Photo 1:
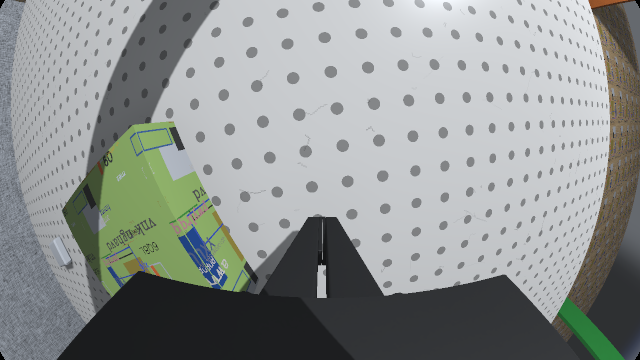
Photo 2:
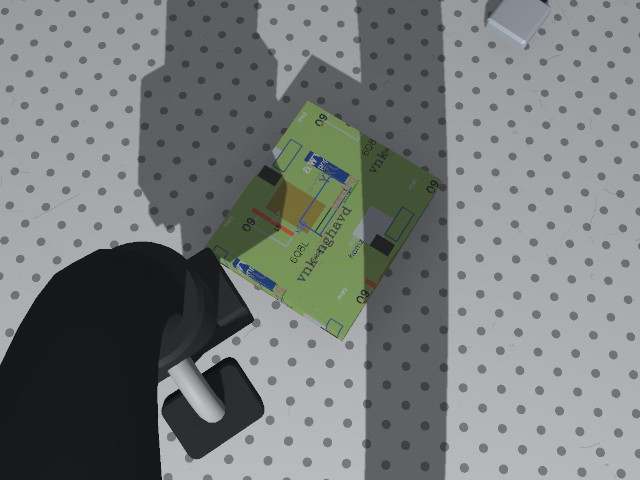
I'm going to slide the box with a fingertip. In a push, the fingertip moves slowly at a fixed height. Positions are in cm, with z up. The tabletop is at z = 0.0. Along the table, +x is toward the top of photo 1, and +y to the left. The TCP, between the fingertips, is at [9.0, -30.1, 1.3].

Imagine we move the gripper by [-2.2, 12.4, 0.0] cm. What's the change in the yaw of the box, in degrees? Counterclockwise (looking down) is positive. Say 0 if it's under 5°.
0

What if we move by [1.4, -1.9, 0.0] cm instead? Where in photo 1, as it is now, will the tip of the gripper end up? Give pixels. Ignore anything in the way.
[358, 199]

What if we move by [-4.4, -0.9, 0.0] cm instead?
[336, 283]

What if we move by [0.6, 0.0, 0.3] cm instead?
[322, 215]

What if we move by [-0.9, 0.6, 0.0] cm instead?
[311, 237]

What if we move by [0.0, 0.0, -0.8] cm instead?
[322, 216]
